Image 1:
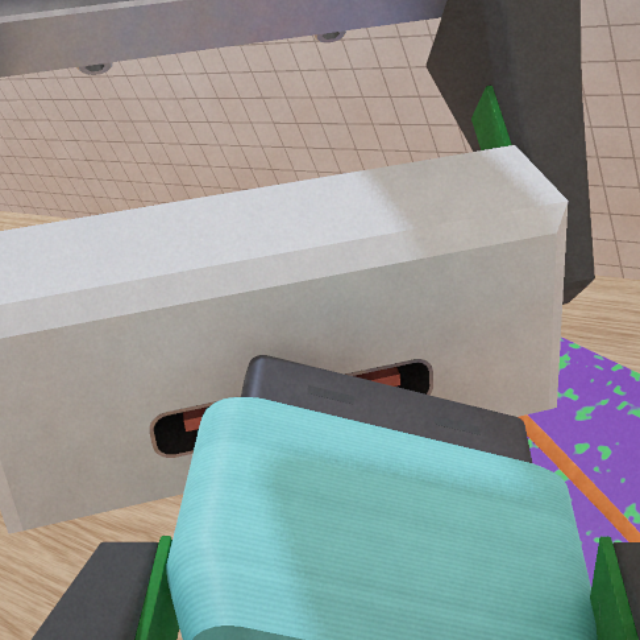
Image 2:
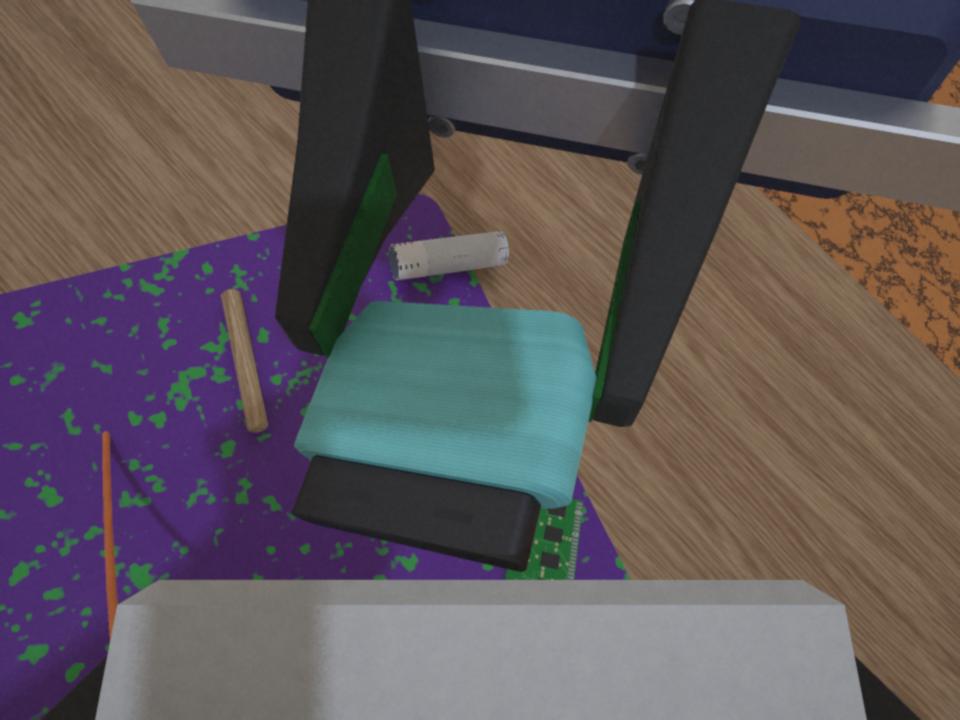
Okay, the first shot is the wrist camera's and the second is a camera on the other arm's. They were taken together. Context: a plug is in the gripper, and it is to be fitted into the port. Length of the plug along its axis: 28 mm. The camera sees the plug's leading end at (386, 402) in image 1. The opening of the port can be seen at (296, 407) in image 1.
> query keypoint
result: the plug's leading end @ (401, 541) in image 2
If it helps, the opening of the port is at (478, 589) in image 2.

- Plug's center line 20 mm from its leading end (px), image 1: (388, 586)
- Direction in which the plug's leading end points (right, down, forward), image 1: [0.01, -0.48, 0.88]
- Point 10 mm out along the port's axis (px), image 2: (478, 497)
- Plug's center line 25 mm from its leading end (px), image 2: (463, 339)
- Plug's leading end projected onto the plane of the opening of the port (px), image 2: (399, 588)
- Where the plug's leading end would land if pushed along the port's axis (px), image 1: (374, 371)
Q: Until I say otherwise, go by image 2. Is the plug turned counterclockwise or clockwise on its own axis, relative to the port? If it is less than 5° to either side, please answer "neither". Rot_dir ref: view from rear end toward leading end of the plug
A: Clockwise
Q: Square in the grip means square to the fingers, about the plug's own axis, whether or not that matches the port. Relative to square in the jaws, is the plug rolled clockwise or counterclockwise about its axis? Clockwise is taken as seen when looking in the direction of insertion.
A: Clockwise
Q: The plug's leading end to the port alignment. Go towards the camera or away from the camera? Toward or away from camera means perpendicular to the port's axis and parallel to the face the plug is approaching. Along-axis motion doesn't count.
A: Away
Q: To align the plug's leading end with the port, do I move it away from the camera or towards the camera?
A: Away
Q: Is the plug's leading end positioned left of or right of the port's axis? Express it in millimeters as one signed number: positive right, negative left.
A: -8.5
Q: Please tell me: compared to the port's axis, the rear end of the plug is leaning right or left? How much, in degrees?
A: Right, 15°
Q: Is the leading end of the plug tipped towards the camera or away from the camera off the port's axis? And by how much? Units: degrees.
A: Towards, 1°
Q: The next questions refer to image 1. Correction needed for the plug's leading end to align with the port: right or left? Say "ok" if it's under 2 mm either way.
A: Left
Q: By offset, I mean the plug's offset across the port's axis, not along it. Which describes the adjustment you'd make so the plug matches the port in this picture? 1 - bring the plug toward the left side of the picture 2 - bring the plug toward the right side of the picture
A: 1
